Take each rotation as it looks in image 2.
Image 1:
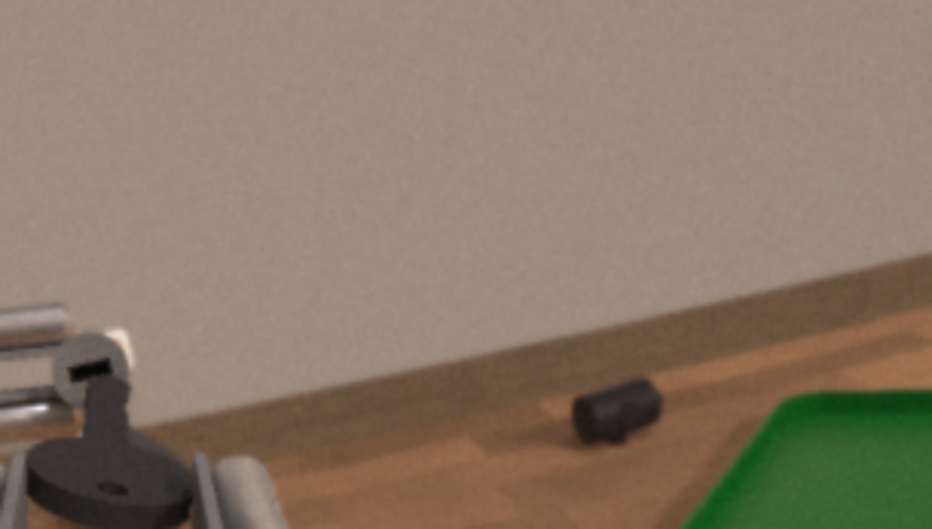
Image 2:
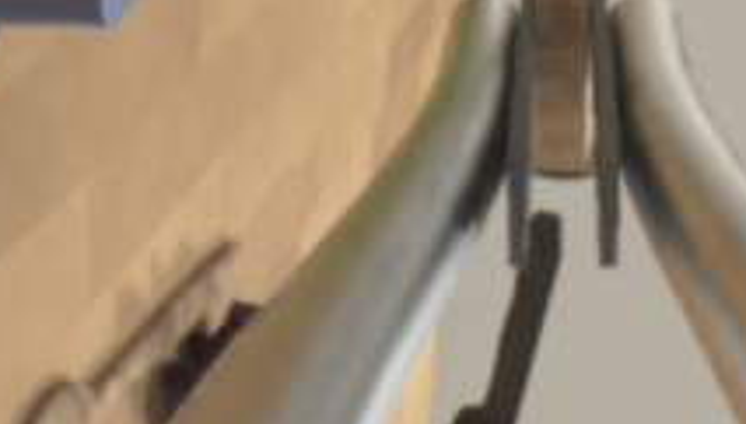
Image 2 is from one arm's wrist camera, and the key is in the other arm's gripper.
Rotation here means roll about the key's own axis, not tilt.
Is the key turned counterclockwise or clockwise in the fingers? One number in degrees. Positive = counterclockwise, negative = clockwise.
11
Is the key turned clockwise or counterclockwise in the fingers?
counterclockwise
